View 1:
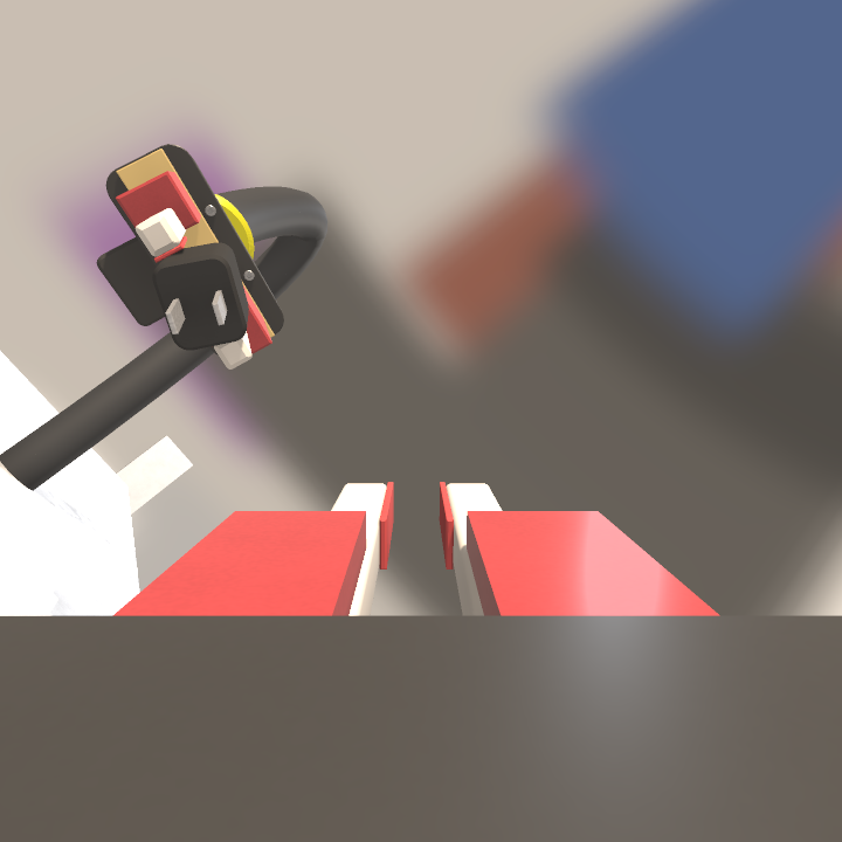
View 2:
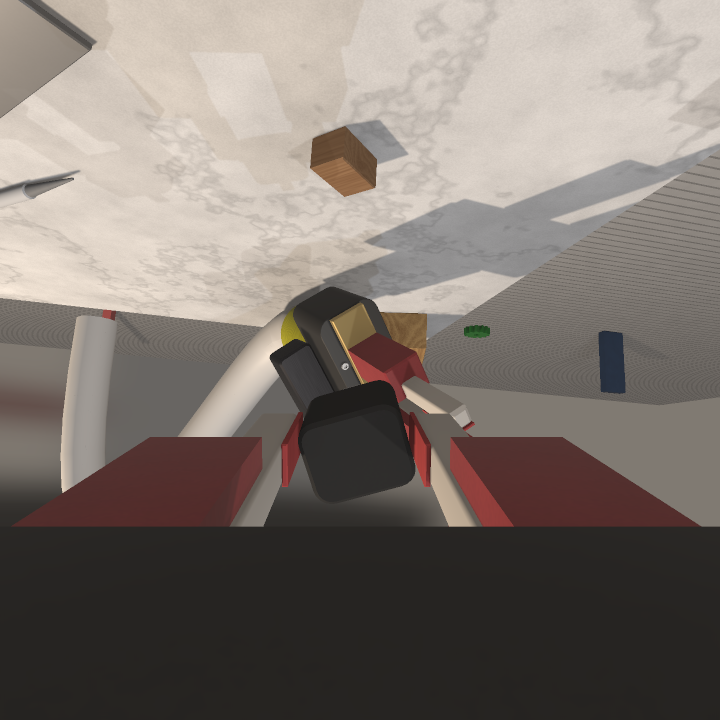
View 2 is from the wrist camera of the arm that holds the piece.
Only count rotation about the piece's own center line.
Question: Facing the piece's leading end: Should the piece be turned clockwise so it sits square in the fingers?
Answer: No
